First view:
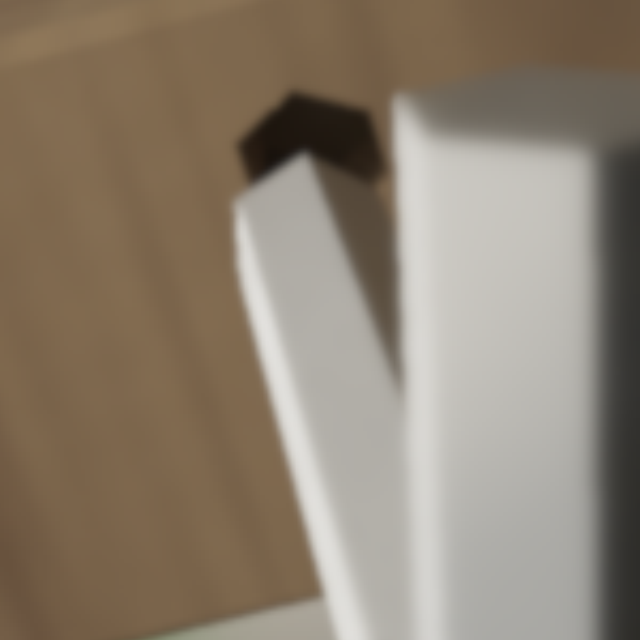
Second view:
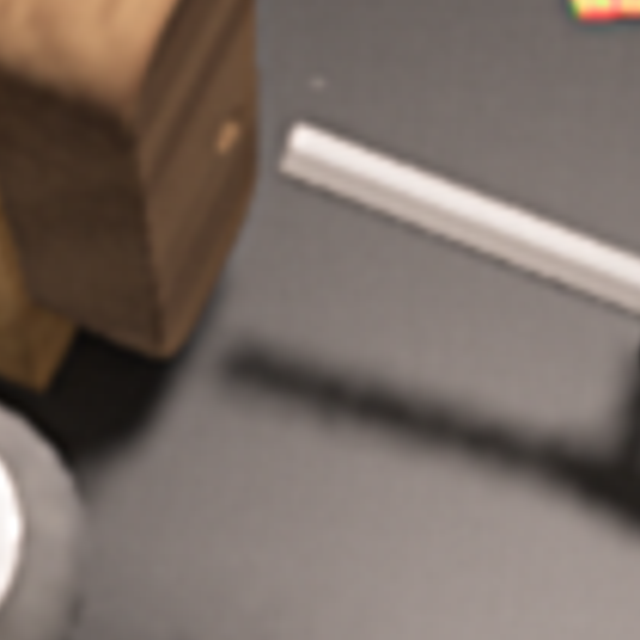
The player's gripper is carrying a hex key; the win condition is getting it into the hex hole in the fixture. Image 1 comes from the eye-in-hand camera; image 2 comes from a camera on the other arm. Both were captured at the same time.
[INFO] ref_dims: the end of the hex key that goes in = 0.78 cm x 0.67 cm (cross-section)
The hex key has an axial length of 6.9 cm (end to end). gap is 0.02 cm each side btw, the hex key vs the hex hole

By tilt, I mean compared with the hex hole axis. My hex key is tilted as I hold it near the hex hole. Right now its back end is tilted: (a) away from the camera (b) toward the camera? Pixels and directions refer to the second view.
a

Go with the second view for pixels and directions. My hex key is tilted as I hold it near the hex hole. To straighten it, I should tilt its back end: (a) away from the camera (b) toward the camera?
b
